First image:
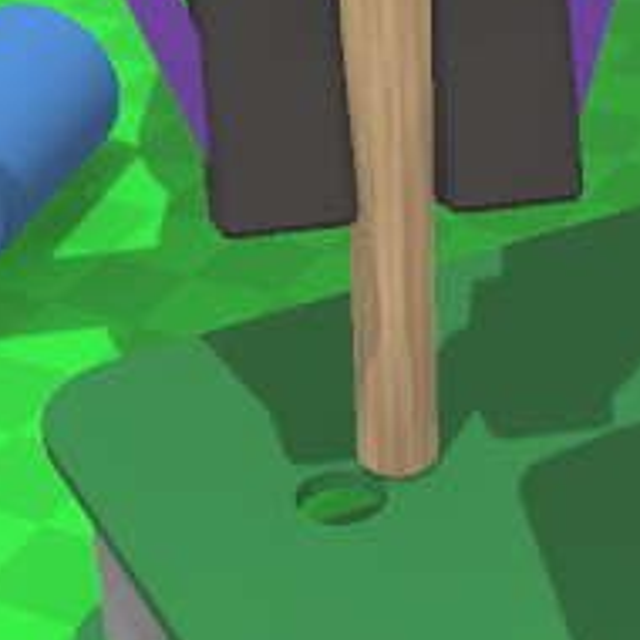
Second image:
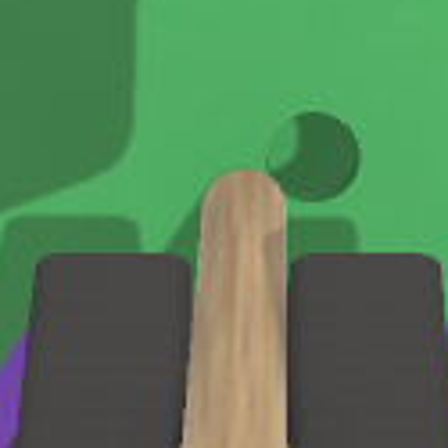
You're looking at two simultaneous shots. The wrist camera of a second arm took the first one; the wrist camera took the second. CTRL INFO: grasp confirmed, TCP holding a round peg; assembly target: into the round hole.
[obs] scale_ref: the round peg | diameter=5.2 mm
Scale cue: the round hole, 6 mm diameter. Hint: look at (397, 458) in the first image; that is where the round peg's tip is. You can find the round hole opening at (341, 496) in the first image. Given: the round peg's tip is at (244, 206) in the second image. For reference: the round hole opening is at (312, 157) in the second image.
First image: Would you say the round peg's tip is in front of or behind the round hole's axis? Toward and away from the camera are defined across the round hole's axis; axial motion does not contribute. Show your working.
The first image: tip at (397, 458), round hole at (341, 496)
The second image: tip at (244, 206), round hole at (312, 157)
Let g be the gap along the axis, d the offset away from the first image's camera, and s the offset to the right in the first image
s ≈ 3.8 mm
In the first image it looks 2.3 mm out along the axis: 0.8 g + 0.6 d - 0.01 s = 2.3
In the second image it looks 2.7 mm out along the axis: 0.34 g + 0.92 d - 0.2 s = 2.7
Solving: g = 0.1 mm, d = 3.7 mm
Answer: behind
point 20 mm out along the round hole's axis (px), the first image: (326, 226)
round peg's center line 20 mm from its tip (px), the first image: (390, 192)
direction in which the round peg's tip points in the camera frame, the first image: [0.02, 0.86, 0.51]
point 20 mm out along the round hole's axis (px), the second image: (320, 282)
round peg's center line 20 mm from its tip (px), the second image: (239, 336)
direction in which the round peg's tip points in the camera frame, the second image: [-0.08, -0.17, 0.98]
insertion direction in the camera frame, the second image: [-0.09, -0.17, 0.98]
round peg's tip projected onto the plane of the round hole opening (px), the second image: (244, 205)
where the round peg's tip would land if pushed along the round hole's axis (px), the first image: (397, 460)
